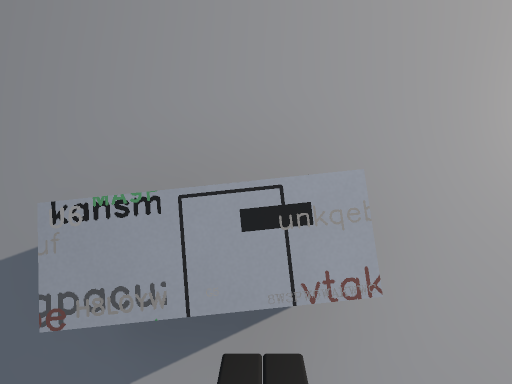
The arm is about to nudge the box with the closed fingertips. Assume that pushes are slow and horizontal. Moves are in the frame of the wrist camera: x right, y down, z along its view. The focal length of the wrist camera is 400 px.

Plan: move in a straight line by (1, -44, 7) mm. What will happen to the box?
It slides, and turns counterclockwise by about 35° (seen from above).

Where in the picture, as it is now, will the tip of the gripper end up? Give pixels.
(267, 199)

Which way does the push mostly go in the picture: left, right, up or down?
up

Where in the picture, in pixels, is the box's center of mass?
(217, 250)
